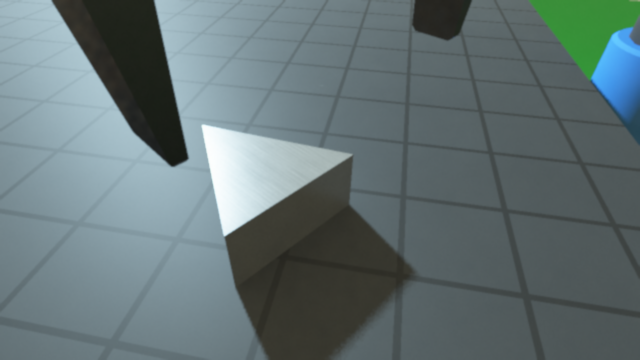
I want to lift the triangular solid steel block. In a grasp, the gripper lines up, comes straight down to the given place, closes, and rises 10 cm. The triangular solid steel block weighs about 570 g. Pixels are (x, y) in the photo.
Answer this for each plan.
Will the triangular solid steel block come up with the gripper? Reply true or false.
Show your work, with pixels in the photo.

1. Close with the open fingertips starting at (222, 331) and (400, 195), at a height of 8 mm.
Way in: clear.
Between the pads: nothing. They close 9 mm to the side of it.
Answer: false
